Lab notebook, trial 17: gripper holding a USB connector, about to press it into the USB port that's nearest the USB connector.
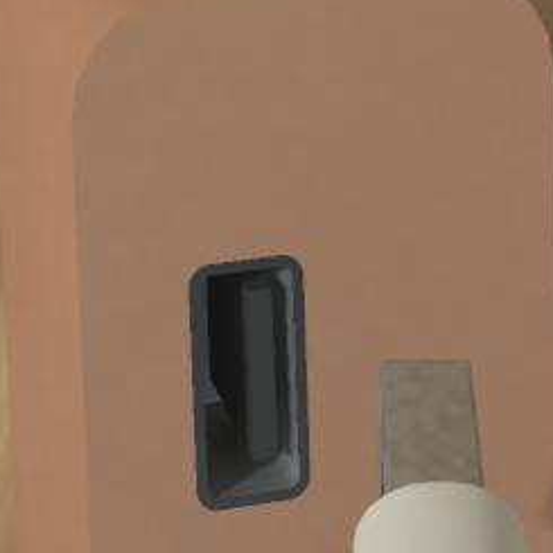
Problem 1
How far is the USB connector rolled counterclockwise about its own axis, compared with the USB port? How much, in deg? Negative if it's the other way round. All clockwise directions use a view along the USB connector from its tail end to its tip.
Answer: 0.0
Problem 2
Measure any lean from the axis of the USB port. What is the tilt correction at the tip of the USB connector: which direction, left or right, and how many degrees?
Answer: Left, 14.2°
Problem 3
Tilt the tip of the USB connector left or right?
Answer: Left
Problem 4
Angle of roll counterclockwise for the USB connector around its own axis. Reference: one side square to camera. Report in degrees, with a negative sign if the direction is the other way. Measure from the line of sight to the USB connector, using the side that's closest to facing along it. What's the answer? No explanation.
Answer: -4.5
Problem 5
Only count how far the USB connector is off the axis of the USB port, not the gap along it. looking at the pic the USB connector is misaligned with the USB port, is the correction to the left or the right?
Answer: to the left
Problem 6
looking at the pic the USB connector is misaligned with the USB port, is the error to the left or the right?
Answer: to the right
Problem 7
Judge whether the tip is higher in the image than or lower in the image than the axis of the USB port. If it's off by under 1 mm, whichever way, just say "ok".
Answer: ok
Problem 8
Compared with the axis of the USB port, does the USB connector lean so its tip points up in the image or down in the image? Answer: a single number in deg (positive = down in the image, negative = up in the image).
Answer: -15.1
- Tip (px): x=422, y=454
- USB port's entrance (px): x=250, y=383
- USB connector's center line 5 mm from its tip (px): x=428, y=525
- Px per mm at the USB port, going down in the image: 17.8
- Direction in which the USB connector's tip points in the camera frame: [0.00, -0.36, 0.93]
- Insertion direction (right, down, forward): [-0.25, -0.10, 0.96]
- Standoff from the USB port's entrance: 10.9 mm
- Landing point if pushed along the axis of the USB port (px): x=362, y=368
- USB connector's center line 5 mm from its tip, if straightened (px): x=454, y=499
